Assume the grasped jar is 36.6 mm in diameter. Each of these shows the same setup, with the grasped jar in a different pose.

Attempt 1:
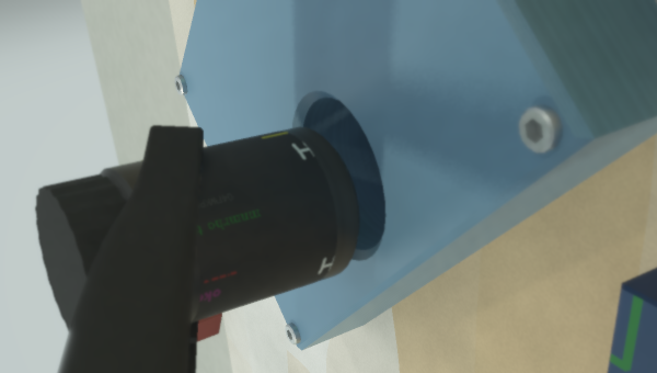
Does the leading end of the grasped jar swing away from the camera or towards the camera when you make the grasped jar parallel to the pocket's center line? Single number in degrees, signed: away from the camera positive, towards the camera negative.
-8
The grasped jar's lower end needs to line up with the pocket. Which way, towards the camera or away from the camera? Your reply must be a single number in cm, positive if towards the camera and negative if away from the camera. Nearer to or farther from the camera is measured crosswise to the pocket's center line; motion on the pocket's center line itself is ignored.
0.3
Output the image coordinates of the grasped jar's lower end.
[317, 201]
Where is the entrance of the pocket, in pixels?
[334, 177]

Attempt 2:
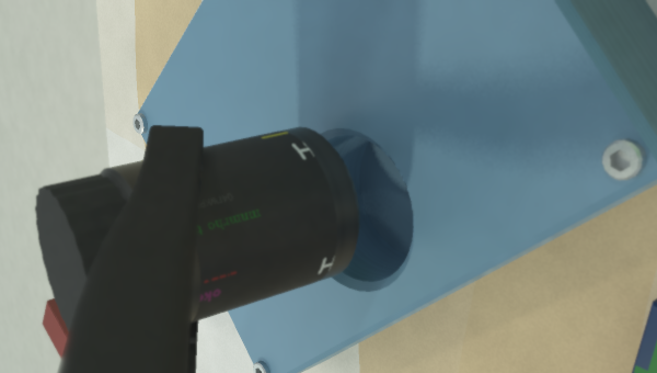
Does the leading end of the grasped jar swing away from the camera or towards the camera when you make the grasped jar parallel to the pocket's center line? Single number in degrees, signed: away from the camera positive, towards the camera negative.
8
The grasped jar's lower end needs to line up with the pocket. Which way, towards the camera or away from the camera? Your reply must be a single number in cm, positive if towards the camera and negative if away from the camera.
-0.2
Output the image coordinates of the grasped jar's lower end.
[317, 201]
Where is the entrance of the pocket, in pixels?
[348, 211]

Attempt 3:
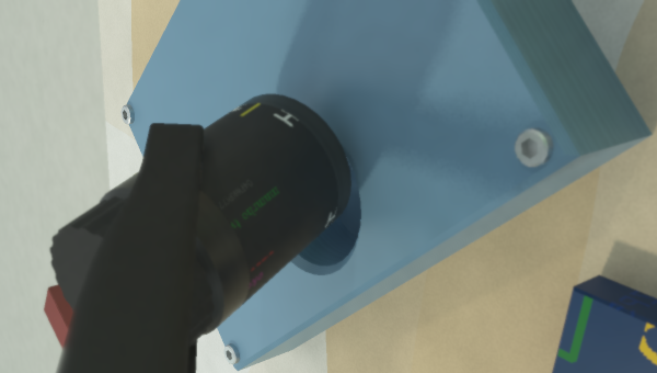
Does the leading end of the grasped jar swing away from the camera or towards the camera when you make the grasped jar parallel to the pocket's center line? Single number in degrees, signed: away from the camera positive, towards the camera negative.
-9
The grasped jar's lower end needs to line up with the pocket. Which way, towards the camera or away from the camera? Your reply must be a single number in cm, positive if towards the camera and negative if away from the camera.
-0.7
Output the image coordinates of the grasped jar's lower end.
[292, 160]
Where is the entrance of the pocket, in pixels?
[305, 198]

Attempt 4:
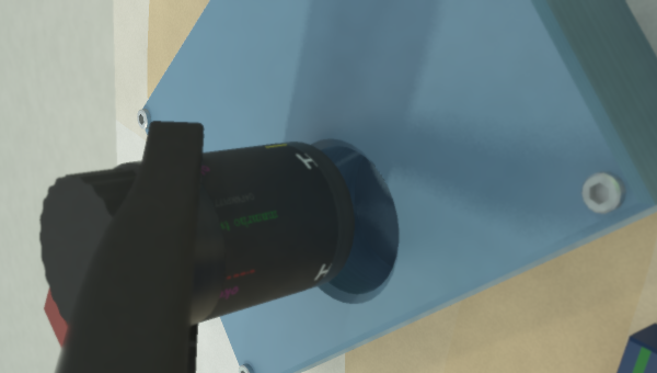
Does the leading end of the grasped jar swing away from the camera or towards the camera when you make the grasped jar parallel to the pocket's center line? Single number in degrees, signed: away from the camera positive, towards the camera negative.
-7
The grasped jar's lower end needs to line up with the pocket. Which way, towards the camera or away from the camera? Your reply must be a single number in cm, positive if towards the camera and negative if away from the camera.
0.5
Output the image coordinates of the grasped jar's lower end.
[303, 214]
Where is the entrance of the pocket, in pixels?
[337, 222]
